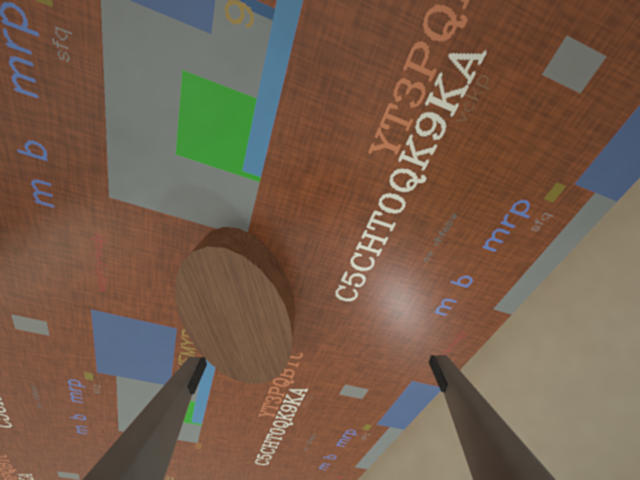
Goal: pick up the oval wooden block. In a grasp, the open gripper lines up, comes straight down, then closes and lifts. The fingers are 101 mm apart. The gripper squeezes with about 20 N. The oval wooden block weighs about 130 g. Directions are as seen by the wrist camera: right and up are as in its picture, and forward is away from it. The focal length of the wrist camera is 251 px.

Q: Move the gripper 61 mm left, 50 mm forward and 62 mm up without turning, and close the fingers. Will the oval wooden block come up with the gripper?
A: No

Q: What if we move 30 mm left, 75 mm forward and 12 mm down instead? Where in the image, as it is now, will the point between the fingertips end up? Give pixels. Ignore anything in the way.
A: (279, 327)

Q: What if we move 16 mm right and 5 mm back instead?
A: (355, 365)

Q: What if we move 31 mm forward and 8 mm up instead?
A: (318, 318)

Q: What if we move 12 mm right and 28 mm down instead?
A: (344, 421)

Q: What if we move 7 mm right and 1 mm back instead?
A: (334, 360)

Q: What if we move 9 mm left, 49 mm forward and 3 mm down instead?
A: (304, 328)

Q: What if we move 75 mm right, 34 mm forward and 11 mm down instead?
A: (445, 350)
